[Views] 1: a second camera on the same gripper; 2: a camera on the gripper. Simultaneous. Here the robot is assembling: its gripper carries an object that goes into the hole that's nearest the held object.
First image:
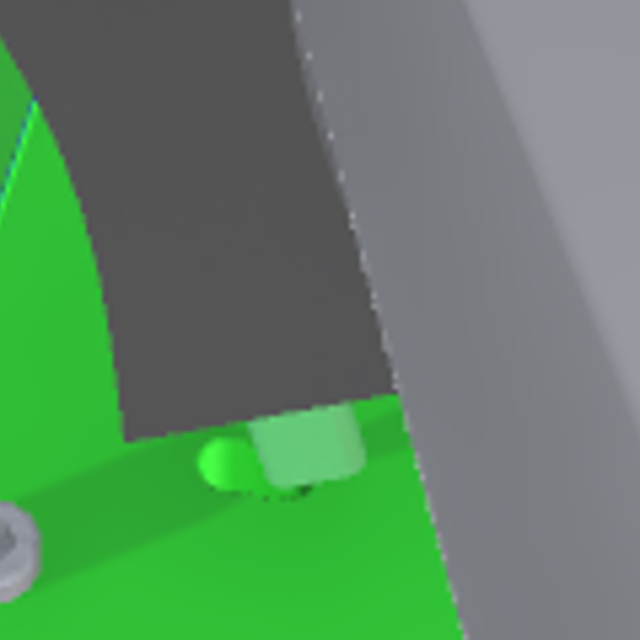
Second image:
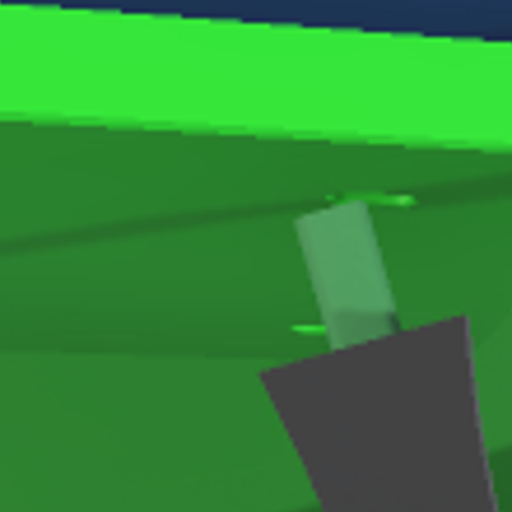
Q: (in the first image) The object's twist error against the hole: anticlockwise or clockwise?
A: The twist error is anticlockwise.
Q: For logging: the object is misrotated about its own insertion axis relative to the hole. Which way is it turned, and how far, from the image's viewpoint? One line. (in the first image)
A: counterclockwise 12 degrees
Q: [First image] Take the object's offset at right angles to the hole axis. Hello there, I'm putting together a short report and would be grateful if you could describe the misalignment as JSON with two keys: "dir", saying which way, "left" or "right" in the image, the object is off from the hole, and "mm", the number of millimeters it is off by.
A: {"dir": "right", "mm": 3.0}
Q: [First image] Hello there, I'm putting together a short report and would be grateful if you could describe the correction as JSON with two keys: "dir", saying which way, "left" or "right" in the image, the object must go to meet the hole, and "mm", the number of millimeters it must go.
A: {"dir": "left", "mm": 3.0}
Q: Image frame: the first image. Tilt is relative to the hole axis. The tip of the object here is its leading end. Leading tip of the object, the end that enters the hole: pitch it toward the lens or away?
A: Away
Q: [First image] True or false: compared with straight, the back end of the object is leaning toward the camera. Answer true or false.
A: false
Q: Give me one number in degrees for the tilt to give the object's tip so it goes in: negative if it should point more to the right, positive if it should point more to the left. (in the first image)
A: +15°
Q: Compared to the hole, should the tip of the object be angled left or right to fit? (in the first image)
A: Left.
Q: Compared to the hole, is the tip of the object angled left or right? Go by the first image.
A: Right.
